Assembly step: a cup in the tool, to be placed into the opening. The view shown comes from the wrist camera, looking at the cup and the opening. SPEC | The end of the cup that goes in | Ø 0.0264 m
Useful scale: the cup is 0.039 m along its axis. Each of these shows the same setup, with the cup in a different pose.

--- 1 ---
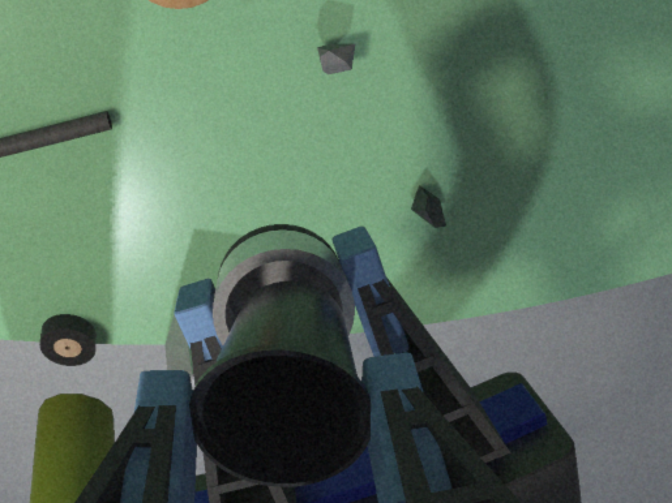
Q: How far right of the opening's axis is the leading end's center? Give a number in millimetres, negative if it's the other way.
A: 1
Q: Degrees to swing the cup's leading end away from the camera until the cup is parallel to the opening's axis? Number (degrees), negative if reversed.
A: 4
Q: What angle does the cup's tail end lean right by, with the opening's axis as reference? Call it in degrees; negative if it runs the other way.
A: -7

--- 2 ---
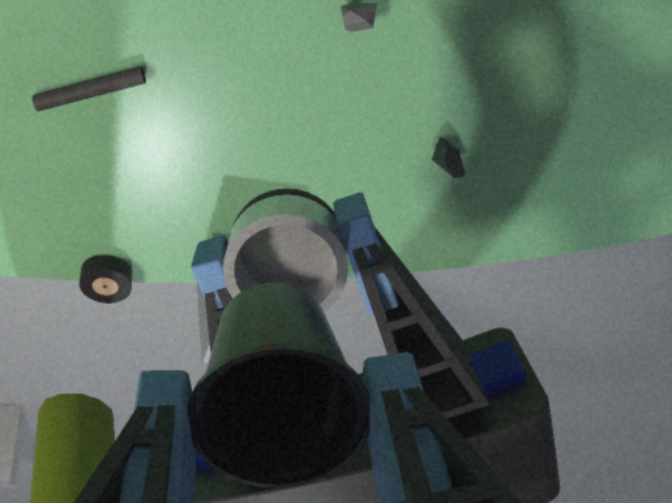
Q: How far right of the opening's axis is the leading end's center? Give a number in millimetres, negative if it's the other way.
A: -2
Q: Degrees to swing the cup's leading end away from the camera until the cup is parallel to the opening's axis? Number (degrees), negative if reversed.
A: -3
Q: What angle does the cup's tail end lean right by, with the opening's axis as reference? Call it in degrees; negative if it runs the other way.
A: 4

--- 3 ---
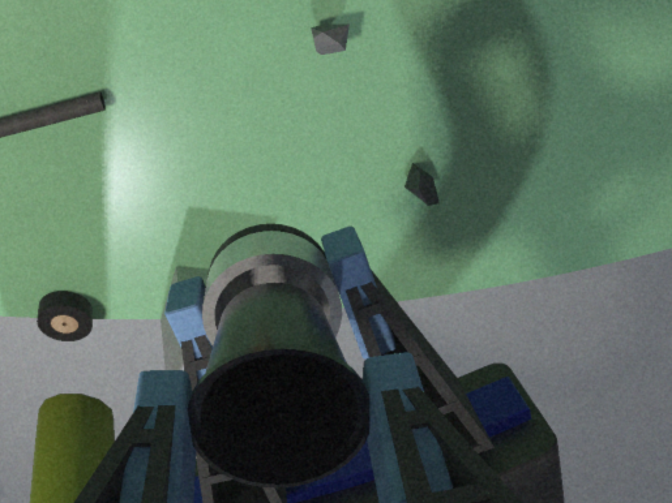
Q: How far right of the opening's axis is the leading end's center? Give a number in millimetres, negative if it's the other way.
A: 0
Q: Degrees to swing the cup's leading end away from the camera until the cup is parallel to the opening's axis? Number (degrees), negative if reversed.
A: 0
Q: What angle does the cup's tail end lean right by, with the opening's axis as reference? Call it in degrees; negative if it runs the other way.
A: 0

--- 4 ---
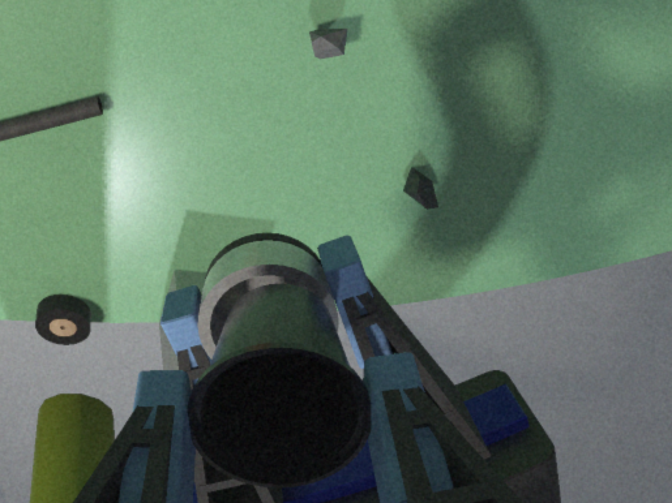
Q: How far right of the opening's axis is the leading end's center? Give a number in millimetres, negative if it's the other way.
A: 3
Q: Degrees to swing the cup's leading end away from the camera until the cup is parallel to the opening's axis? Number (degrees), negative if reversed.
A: -1
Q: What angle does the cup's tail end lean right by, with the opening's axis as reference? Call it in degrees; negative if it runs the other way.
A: -2

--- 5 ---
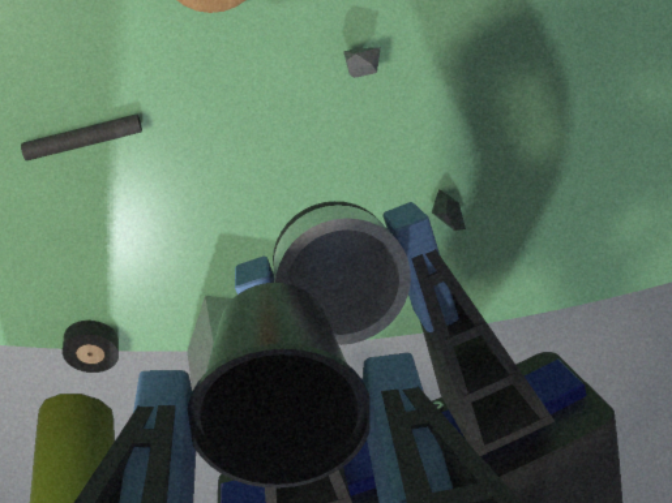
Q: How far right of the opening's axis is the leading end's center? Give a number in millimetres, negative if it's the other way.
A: -20
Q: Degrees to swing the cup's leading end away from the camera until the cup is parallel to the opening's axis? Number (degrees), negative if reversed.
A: 6

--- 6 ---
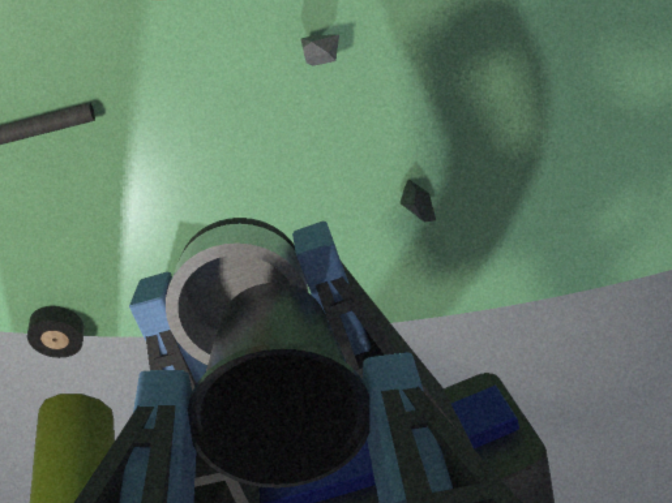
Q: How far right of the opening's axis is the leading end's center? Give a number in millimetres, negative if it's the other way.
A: 9
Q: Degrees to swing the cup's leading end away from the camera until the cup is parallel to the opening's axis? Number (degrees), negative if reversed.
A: 3
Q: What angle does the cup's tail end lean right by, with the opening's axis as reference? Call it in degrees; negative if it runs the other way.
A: 1

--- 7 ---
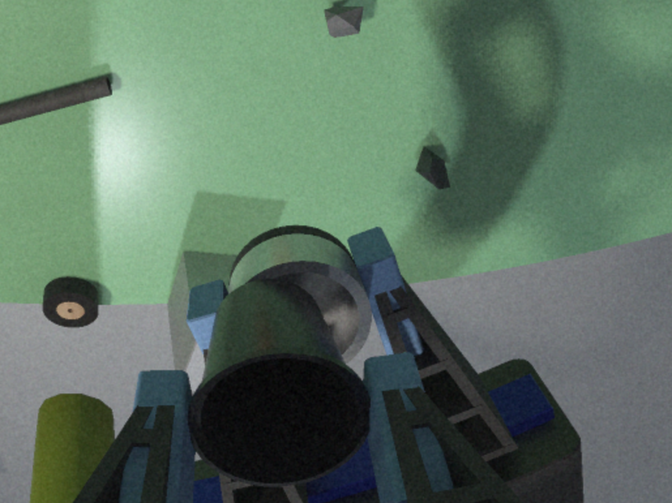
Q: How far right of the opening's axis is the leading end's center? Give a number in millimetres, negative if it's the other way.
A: -8
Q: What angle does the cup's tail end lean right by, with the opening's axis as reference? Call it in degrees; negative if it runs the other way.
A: 2

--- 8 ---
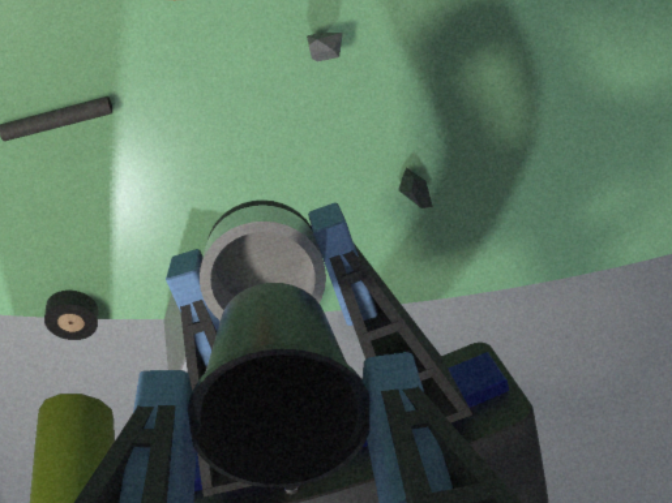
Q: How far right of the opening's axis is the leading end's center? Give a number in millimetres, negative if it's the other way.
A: 2
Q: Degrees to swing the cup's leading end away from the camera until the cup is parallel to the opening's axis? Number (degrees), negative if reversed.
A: 2
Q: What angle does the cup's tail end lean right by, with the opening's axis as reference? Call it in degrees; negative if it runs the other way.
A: 0
